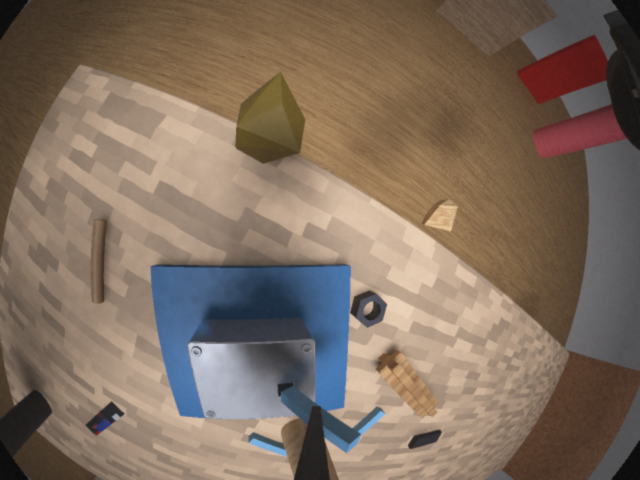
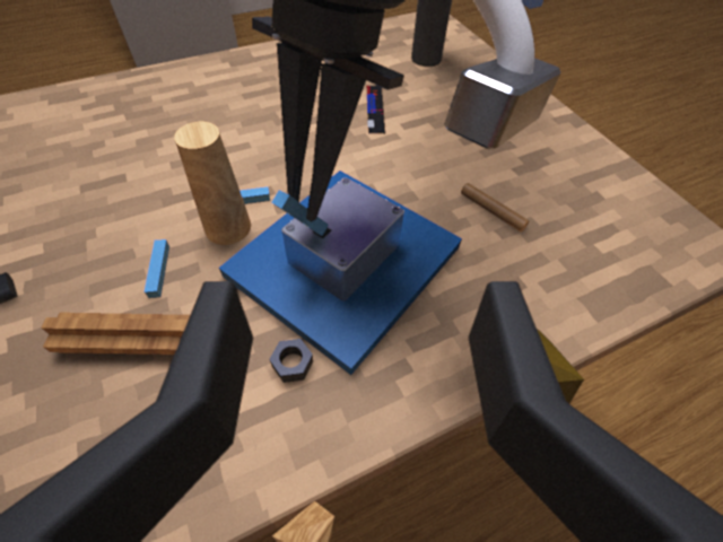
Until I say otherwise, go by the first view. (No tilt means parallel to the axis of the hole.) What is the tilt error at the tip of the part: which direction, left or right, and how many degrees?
Left, 29°

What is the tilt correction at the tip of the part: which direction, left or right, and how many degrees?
Right, 29°

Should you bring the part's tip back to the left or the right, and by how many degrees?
The right, 29°

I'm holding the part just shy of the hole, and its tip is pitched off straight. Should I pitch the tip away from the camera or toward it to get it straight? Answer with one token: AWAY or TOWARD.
AWAY

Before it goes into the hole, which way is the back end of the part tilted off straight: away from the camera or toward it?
The back end is tilted 13° away from the camera.

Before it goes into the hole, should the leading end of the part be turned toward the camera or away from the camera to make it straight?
away
